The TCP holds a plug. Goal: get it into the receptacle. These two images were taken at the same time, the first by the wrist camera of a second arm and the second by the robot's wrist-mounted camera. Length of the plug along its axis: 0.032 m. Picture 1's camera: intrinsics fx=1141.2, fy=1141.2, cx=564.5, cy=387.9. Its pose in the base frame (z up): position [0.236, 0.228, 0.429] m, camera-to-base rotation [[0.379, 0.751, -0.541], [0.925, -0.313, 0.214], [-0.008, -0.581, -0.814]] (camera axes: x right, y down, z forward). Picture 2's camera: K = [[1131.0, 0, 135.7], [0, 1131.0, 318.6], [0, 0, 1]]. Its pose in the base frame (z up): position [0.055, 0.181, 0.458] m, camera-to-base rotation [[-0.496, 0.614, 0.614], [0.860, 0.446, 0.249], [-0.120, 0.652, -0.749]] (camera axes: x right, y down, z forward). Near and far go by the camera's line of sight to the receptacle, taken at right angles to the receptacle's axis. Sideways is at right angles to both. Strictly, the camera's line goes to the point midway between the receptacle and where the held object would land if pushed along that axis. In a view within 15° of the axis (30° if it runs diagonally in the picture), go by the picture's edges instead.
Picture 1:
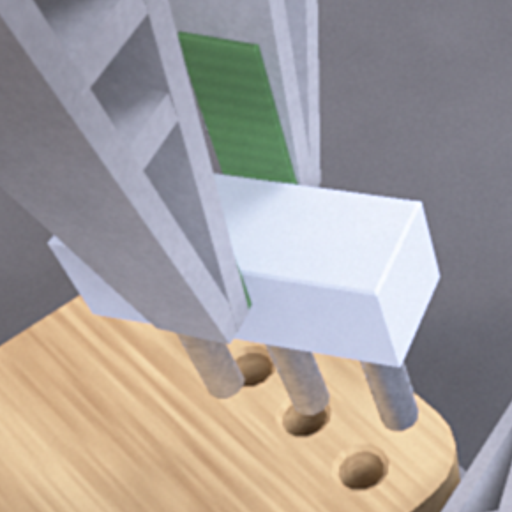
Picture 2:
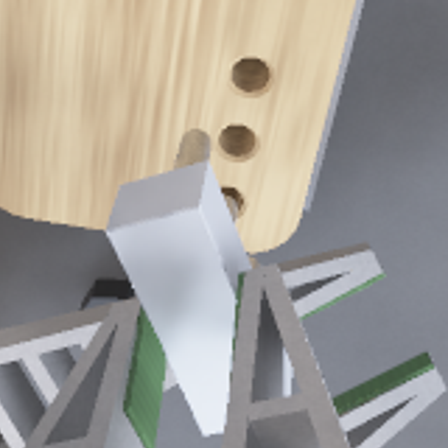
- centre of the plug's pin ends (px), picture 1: [311, 399]
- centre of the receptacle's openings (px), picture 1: [303, 415]
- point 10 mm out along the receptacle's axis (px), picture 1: [288, 371]
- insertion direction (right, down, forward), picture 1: [0.01, 0.58, 0.81]
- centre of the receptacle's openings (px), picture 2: [237, 142]
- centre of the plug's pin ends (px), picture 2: [222, 207]
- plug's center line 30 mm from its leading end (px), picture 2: [202, 322]
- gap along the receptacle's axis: 10 mm
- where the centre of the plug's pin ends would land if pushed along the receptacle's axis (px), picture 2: [226, 171]
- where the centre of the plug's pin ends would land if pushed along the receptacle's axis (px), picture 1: [325, 443]
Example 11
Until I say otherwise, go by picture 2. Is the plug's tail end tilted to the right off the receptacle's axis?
no
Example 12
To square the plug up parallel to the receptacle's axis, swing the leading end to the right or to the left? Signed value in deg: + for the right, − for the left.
-2
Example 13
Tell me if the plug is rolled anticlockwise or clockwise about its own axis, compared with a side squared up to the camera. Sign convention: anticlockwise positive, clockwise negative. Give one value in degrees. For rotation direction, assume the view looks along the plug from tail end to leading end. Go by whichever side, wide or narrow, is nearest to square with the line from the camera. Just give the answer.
28
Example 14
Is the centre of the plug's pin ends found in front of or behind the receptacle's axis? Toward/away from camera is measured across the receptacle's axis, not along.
behind
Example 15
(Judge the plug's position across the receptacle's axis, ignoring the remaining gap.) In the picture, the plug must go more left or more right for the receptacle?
More right
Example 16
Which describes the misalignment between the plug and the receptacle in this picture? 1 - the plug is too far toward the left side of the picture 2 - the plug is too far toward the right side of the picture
1
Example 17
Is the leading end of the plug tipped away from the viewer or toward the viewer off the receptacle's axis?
away
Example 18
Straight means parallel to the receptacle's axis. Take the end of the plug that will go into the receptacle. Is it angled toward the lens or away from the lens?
Away from the lens
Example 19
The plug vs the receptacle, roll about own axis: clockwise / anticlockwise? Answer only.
anticlockwise
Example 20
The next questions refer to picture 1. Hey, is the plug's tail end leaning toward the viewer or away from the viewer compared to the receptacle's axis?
away
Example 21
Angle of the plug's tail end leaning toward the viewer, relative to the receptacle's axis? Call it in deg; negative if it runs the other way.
-2
